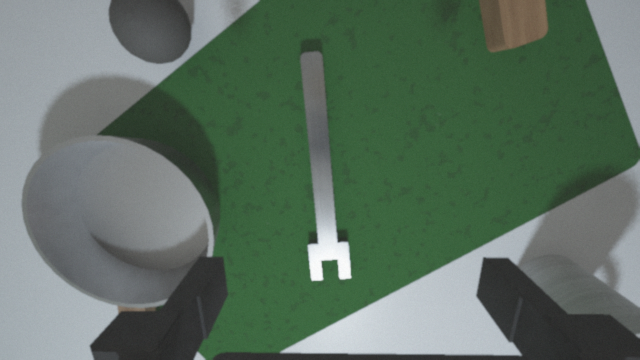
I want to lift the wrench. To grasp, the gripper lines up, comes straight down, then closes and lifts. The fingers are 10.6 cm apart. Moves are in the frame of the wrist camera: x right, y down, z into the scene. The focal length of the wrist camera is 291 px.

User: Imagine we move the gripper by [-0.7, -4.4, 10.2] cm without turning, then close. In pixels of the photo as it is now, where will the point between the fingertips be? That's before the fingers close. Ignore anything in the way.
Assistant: [327, 175]

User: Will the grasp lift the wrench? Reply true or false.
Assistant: true
